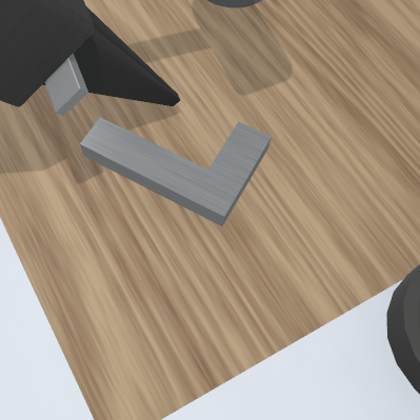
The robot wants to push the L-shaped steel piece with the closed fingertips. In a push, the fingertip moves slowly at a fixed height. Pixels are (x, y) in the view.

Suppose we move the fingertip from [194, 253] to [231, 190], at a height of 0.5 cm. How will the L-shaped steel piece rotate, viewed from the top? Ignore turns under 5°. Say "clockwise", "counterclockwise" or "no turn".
counterclockwise

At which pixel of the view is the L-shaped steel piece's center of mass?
[182, 167]
